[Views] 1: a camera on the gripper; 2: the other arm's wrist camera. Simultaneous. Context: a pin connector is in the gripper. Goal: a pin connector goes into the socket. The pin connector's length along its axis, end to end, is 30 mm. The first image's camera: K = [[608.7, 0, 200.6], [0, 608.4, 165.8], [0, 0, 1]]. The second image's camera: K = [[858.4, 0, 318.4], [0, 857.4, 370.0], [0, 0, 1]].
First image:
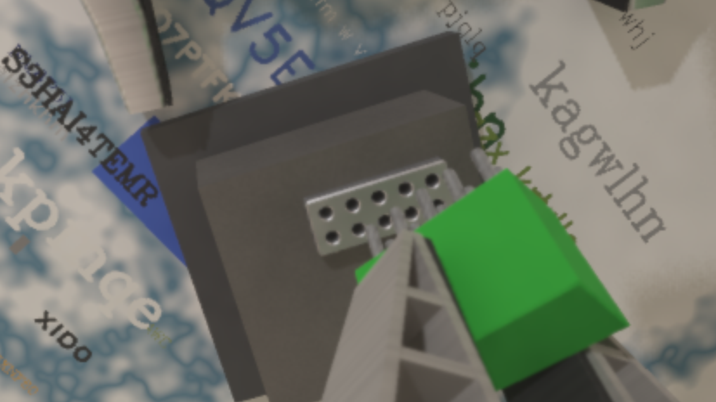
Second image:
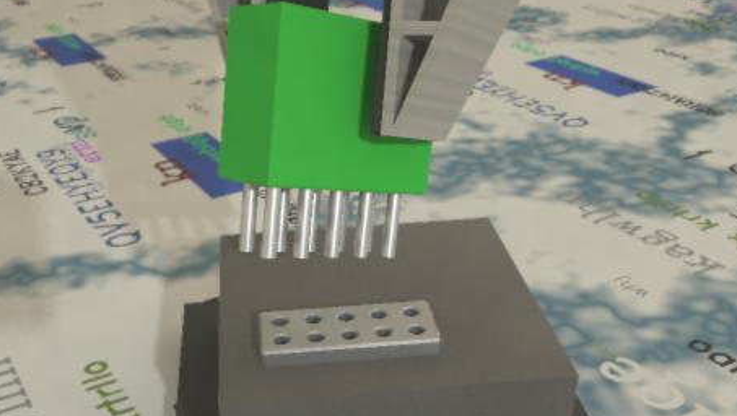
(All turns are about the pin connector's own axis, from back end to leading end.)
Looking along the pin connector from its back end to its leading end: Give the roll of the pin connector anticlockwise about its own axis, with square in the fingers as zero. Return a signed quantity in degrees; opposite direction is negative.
-19
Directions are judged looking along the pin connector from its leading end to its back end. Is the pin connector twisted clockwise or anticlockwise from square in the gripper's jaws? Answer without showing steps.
Anticlockwise
